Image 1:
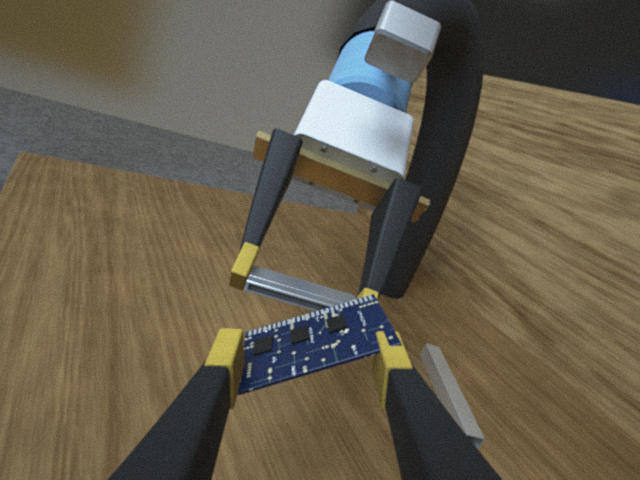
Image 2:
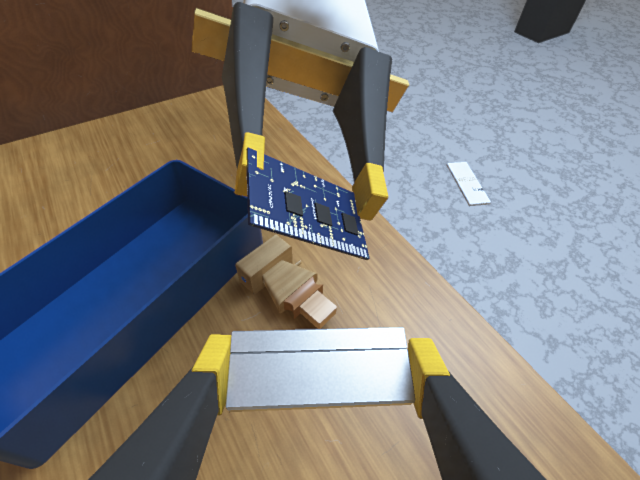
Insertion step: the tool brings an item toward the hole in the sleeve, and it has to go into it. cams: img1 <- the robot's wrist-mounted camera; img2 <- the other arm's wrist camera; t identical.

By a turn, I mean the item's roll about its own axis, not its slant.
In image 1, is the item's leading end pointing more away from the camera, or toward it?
away
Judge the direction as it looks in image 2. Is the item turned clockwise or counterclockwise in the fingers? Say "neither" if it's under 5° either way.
clockwise
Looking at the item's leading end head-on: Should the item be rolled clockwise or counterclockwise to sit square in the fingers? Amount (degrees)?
17° counterclockwise
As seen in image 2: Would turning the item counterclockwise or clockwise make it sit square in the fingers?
counterclockwise
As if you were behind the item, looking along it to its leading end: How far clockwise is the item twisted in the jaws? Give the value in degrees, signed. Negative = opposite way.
-17
